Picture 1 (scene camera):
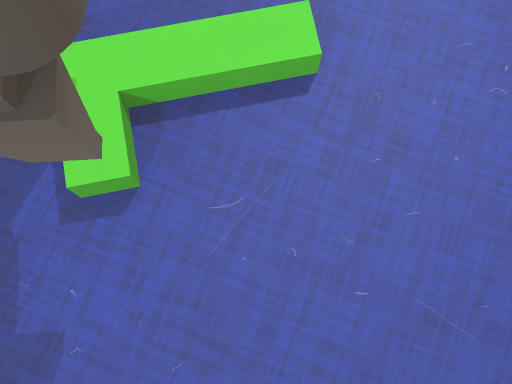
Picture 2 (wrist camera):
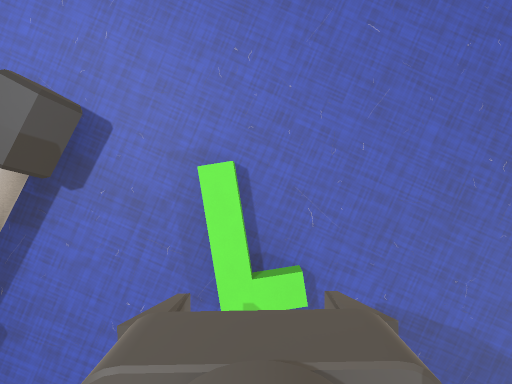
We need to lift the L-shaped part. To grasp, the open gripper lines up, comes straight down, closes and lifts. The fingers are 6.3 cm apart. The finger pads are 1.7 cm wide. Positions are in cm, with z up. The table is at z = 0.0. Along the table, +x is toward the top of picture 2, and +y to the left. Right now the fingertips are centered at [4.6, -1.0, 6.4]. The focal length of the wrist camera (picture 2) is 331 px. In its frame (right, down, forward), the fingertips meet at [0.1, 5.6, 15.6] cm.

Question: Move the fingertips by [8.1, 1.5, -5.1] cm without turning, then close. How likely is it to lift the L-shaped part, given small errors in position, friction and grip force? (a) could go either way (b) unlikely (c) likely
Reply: a
